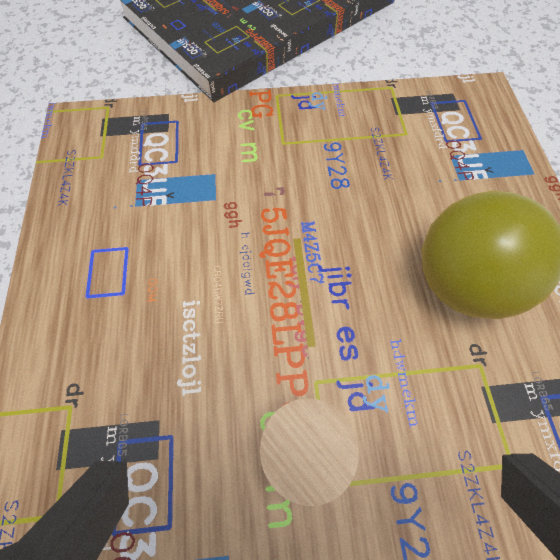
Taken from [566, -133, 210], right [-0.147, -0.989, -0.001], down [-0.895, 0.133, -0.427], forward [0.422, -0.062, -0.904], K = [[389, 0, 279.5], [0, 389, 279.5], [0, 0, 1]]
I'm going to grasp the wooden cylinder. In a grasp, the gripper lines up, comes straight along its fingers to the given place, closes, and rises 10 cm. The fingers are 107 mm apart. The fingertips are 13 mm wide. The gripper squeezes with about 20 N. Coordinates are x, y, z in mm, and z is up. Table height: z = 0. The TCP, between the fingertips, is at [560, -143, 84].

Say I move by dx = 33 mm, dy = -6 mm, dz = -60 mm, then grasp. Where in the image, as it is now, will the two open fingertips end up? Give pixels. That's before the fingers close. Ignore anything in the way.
[188, 394] and [418, 390]

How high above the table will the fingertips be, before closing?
24 mm

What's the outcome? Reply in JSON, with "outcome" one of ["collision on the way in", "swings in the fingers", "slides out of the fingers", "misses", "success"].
{"outcome": "slides out of the fingers"}

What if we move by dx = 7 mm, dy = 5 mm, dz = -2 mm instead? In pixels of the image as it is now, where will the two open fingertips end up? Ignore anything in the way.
[115, 457] and [472, 450]

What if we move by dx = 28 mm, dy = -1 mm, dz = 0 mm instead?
[134, 384] and [470, 379]

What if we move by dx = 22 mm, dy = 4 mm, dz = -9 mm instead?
[126, 409] and [448, 404]

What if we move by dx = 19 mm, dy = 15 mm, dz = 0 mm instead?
[78, 420] and [428, 414]

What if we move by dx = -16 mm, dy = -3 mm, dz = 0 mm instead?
[137, 546] and [532, 538]
